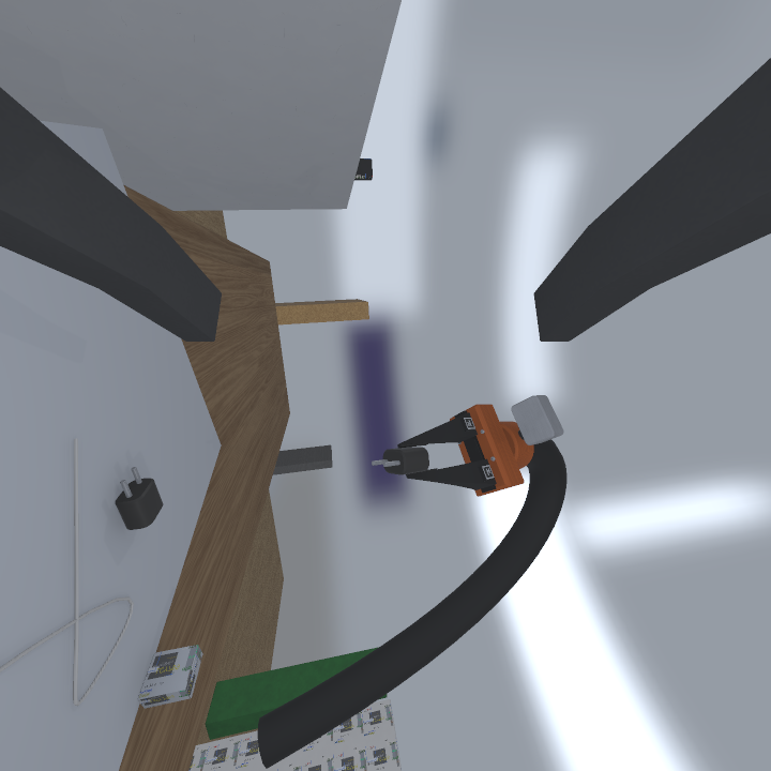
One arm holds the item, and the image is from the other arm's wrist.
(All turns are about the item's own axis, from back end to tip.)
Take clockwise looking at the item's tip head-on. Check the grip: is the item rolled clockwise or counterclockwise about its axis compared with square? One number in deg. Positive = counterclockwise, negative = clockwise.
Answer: -20

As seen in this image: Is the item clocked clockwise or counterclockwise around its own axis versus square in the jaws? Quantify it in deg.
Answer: clockwise, 20°

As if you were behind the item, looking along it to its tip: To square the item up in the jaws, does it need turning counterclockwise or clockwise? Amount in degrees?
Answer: clockwise, 20°

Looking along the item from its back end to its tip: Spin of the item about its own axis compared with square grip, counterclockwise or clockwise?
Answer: counterclockwise
